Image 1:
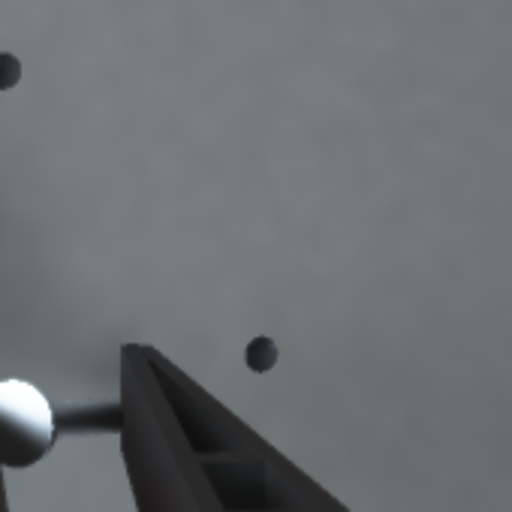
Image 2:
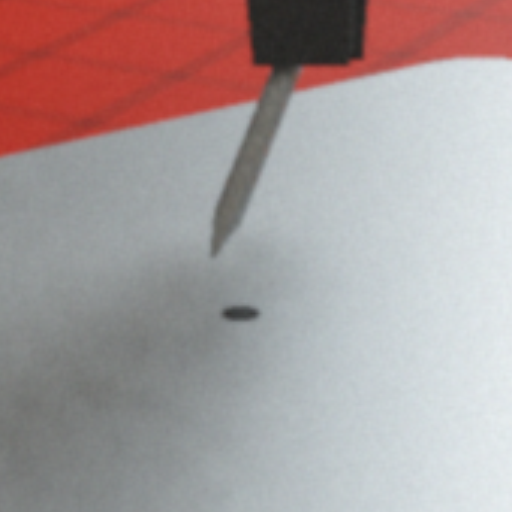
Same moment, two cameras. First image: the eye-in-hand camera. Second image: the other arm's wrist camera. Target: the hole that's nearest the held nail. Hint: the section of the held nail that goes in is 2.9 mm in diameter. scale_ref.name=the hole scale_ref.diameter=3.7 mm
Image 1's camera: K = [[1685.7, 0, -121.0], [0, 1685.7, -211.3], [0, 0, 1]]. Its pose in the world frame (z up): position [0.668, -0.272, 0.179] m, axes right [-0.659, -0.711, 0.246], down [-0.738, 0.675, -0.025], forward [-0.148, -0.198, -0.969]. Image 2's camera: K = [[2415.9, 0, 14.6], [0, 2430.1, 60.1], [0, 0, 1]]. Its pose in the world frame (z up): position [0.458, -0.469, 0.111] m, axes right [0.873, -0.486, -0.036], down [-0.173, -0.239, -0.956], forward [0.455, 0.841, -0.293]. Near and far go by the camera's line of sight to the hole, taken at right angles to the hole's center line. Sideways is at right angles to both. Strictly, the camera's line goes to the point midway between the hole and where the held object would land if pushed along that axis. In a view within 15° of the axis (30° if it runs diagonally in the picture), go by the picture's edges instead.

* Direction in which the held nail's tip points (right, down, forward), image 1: [0.51, 0.27, 0.82]
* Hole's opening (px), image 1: (261, 354)
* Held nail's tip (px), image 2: (211, 256)
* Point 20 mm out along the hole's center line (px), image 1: (364, 421)
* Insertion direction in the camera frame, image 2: [0.04, 0.96, 0.29]
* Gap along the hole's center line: 2.3 mm
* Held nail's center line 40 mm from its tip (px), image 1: (22, 423)
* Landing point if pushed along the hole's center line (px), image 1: (190, 400)
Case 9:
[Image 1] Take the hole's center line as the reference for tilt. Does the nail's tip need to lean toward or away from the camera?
It needs to lean toward the camera.
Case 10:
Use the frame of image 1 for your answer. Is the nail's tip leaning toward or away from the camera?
It's leaning away from the camera.
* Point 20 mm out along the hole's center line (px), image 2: (238, 109)
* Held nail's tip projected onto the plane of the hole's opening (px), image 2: (212, 279)
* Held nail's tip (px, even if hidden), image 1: (200, 407)
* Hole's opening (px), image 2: (240, 313)
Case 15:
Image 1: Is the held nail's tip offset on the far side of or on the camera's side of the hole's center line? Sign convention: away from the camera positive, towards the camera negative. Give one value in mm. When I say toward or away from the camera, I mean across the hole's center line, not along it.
-4.0
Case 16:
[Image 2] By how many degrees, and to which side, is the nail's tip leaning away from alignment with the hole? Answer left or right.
21 degrees, left
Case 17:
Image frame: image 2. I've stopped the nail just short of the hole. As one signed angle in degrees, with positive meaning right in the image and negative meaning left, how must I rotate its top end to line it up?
-21°
